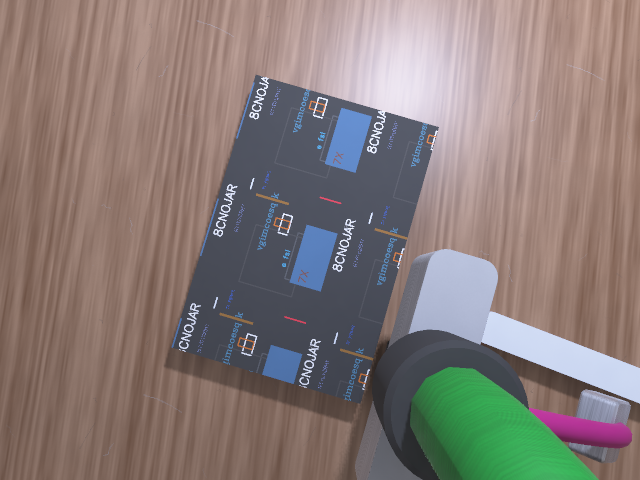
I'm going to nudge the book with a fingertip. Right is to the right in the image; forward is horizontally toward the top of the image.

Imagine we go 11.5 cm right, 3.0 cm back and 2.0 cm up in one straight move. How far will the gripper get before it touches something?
All the way
